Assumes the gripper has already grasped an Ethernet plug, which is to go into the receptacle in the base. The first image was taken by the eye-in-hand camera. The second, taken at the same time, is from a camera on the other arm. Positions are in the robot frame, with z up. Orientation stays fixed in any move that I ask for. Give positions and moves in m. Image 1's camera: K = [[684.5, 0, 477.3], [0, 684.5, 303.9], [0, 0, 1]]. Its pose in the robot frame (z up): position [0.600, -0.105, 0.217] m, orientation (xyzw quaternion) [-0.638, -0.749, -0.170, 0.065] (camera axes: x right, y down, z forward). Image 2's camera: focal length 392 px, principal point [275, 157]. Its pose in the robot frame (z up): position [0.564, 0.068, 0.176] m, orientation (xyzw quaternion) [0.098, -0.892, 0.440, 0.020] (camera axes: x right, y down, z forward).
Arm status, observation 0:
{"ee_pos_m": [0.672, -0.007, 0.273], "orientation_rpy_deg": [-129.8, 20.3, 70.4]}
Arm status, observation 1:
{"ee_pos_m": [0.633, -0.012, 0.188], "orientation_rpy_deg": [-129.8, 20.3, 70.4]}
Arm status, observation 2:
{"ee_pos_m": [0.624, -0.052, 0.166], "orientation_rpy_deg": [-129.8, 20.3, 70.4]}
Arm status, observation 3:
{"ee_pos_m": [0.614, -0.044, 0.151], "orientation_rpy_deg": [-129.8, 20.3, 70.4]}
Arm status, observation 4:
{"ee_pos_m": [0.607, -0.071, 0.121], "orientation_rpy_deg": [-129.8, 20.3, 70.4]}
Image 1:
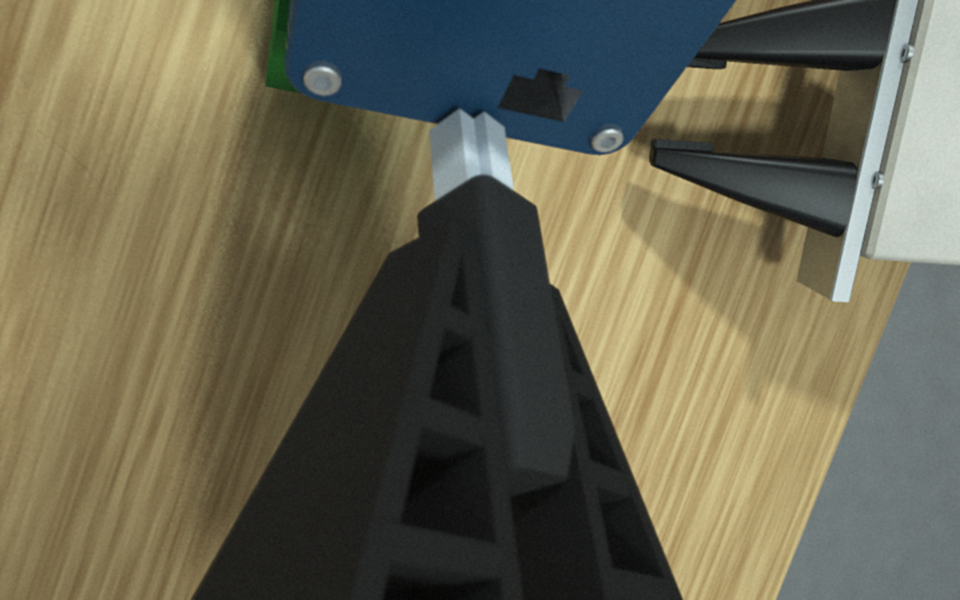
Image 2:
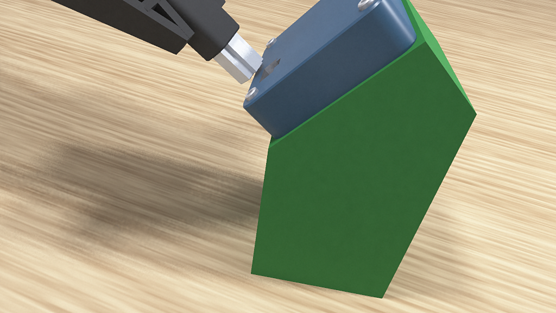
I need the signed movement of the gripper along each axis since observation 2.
[-0.017, -0.019, -0.045]
